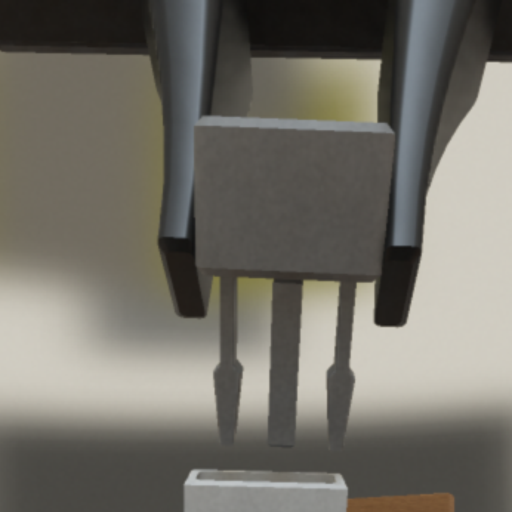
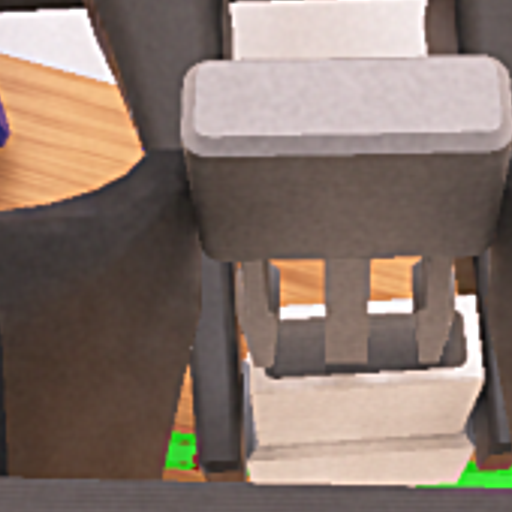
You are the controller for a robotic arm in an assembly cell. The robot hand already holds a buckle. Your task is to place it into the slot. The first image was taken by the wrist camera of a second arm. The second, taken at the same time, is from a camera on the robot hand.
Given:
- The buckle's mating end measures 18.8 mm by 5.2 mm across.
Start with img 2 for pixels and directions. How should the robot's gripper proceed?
Tilt the buckle's back end 9° toward the viewer, pivoting on its tip. Twist it 2° anticlockwise, as seen from its back end. Move the buckle 1.8 mm to the right and 1.2 mm away from the viewer. Then push it straight in.
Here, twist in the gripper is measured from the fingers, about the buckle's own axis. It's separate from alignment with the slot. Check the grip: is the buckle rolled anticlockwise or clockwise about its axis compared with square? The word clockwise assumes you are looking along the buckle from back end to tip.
Anticlockwise
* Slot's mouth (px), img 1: (266, 477)
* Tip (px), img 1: (281, 442)
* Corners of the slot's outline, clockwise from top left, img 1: (199, 471), (333, 474), (337, 483), (194, 480)
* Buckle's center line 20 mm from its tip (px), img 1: (287, 292)
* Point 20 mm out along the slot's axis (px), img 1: (270, 329)
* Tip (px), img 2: (345, 339)
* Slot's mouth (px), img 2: (364, 343)
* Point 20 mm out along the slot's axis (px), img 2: (372, 275)
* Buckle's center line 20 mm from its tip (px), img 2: (346, 231)
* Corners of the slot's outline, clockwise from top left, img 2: (261, 319), (463, 307), (469, 367), (263, 379)
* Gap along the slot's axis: 4.9 mm
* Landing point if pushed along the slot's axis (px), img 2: (344, 353)
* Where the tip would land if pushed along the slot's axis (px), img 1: (280, 476)
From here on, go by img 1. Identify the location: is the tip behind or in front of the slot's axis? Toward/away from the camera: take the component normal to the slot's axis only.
Behind
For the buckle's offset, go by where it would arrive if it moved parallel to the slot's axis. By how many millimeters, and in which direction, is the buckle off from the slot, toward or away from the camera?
0.9 mm away from the camera
